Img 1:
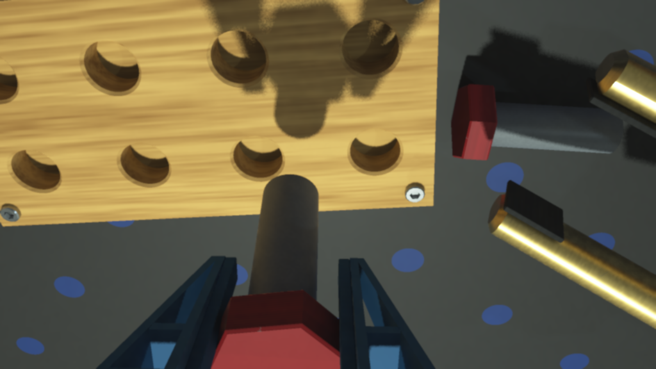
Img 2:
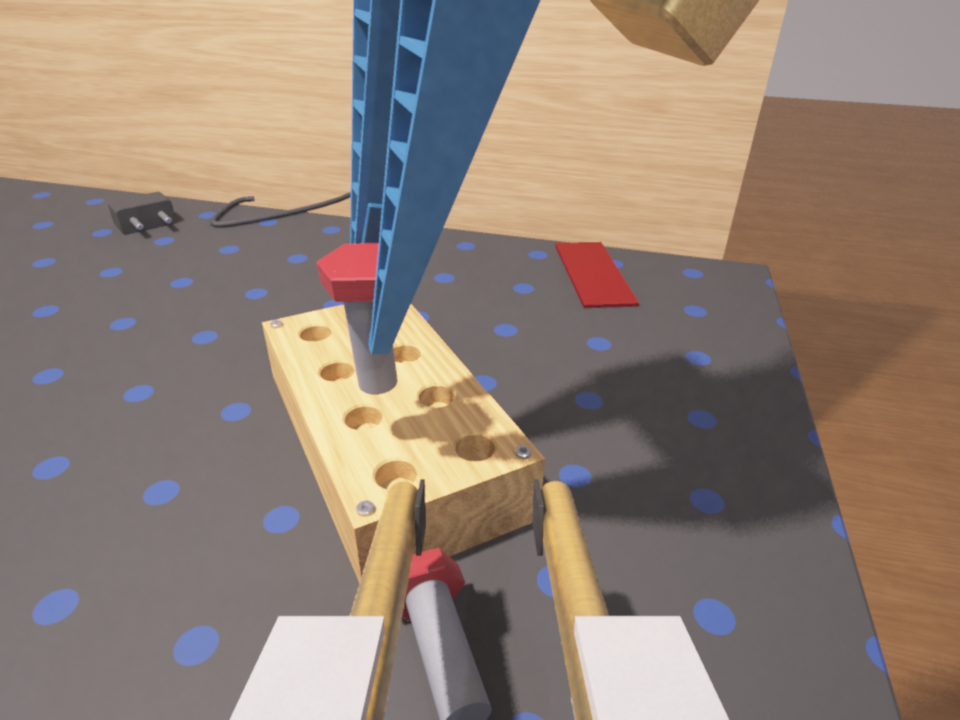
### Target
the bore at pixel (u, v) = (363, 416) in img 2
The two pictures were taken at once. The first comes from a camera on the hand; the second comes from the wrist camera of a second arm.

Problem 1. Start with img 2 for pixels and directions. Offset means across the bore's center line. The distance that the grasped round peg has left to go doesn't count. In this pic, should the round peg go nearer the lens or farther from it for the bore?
Farther
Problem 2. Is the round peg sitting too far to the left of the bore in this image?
No
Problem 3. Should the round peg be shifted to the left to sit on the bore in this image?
Yes
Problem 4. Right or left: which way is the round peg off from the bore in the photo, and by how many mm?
Right, 6.3 mm
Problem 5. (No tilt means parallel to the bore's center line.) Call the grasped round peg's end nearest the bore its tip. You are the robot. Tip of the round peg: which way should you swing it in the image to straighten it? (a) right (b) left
b
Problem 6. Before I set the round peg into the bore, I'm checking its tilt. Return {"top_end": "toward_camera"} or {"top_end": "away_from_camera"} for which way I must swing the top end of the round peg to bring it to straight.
{"top_end": "away_from_camera"}
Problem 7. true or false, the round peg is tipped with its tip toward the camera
false
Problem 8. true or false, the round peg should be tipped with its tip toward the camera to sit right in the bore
true
